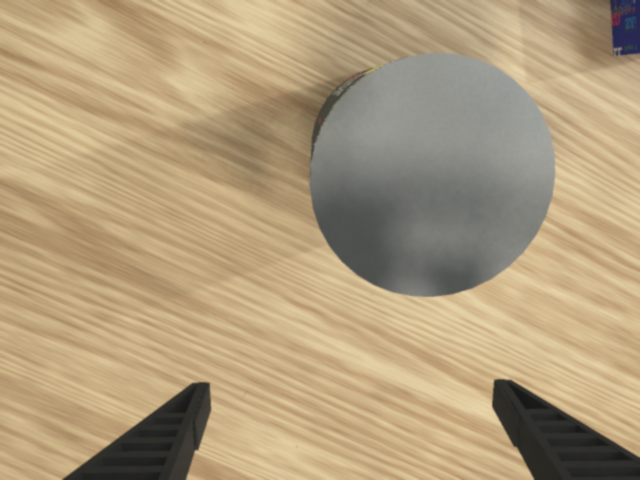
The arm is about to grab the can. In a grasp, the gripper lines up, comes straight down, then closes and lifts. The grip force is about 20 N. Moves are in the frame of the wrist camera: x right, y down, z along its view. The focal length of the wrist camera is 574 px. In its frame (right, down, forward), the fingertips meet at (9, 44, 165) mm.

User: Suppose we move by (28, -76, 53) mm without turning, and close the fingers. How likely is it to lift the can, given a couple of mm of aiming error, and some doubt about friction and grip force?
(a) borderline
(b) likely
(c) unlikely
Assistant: a

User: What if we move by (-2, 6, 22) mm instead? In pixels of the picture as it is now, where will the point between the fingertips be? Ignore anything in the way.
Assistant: (341, 396)

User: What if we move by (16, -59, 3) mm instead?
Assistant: (406, 190)

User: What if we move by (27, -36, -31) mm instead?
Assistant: (476, 277)

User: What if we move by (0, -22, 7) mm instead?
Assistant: (350, 313)

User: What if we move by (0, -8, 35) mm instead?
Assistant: (346, 342)

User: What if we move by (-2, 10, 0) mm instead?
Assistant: (344, 428)

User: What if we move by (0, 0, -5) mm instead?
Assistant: (352, 399)
